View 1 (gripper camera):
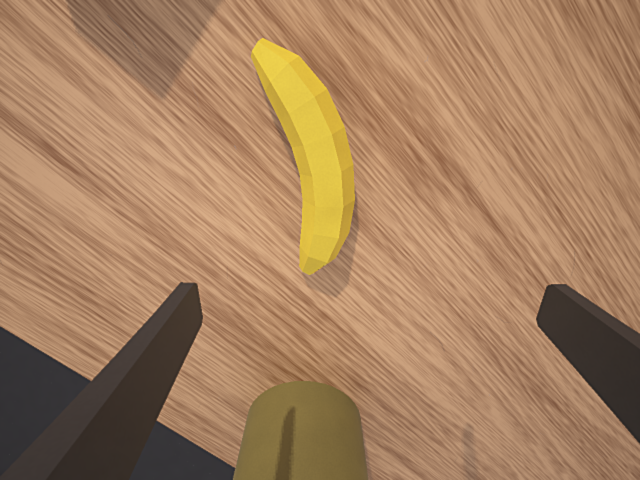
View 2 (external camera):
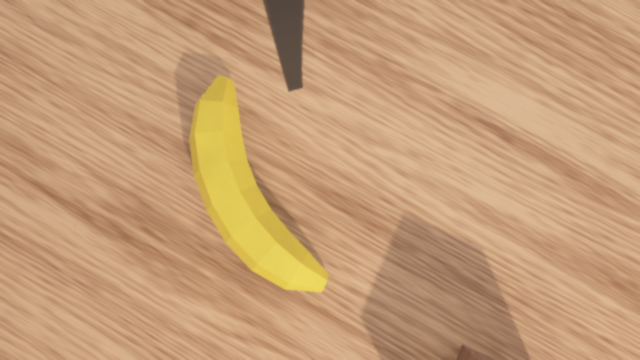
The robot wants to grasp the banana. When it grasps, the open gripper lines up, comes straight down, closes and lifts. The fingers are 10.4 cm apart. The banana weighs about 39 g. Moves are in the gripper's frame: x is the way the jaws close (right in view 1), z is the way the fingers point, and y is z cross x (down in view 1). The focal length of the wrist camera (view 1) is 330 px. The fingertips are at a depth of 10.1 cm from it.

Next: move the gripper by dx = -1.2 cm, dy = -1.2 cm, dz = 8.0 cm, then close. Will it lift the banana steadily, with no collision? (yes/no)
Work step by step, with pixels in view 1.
Open fingertips: (226, 192) and (428, 193)
Their height above the table: 0.7 cm
Way in: clear.
The fingers overlap it by 1.6 cm from their tips.
Width at the pads: 2.6 cm
Once gripped, the pads press on it head-on.
Weight: about 39 g
Center of mass: (316, 170), 1.5 cm horizontally from the middle of where it's gripped
The pads can hold that.
Answer: yes

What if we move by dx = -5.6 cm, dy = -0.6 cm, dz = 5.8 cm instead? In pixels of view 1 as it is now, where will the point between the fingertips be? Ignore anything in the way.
(231, 216)

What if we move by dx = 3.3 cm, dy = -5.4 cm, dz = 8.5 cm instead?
(422, 104)
